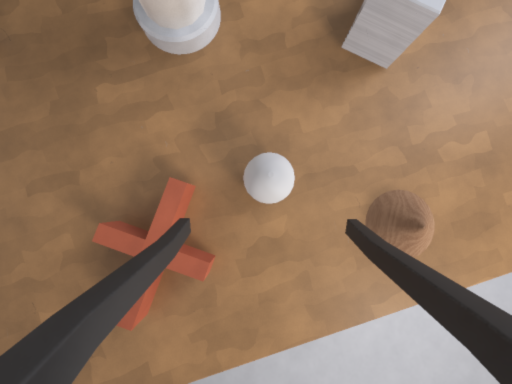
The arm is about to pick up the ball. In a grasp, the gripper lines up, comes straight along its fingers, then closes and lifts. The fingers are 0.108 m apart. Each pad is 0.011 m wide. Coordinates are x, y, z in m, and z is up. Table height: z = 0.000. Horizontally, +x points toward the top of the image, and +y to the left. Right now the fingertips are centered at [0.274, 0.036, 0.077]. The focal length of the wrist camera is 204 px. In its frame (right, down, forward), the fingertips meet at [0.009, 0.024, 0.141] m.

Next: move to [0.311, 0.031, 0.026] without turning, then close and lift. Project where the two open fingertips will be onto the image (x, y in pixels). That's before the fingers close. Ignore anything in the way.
[213, 180] and [326, 181]

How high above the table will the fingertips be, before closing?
0.026 m

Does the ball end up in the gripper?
Yes

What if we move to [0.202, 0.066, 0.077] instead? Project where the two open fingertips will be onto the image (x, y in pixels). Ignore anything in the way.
[143, 332] and [304, 333]

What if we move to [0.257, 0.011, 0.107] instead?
[218, 261] and [416, 262]

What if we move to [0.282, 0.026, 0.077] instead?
[206, 213] and [360, 214]

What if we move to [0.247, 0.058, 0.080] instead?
[155, 266] and [316, 267]
